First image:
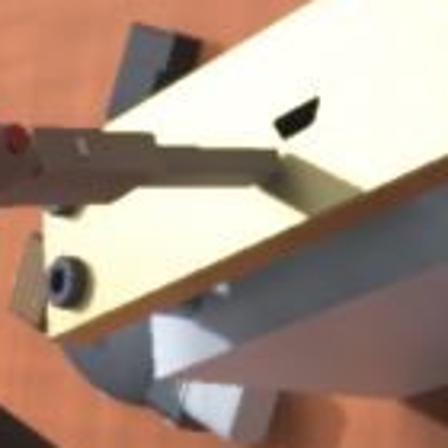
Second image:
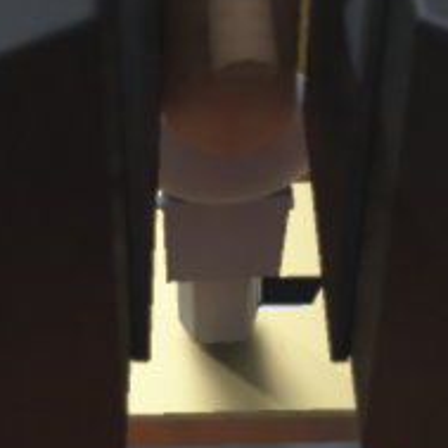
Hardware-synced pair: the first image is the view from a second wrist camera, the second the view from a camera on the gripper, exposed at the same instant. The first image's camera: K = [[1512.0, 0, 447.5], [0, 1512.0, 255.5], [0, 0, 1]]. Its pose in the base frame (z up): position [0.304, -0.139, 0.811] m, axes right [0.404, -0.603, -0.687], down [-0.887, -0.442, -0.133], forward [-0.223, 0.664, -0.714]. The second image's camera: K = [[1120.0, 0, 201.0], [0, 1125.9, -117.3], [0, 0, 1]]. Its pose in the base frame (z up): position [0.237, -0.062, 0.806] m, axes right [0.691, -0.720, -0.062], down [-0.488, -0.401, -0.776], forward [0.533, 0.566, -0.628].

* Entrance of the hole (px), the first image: [297, 120]
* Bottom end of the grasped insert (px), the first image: [261, 170]
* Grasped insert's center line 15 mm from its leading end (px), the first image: [146, 169]
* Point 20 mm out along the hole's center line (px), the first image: [125, 75]
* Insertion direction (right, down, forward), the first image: [0.69, 0.13, 0.71]
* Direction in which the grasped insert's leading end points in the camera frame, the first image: [0.60, -0.04, 0.80]
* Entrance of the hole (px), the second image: [281, 292]
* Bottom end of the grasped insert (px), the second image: [218, 328]
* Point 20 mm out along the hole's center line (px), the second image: [276, 145]
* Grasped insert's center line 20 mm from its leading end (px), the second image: [221, 233]
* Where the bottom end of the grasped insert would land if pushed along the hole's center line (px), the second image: [218, 331]
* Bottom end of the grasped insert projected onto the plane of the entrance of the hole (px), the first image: [264, 171]
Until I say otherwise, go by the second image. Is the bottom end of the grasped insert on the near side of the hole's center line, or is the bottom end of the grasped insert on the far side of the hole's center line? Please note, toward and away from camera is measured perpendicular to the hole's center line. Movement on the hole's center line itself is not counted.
Near side
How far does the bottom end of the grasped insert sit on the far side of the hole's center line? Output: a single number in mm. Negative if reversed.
-3.3
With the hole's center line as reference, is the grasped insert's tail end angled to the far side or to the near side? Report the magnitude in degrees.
11 degrees to the near side
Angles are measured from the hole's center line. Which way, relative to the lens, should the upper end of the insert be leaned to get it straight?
Away from the lens
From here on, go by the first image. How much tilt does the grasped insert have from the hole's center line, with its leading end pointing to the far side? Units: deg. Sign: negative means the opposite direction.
9
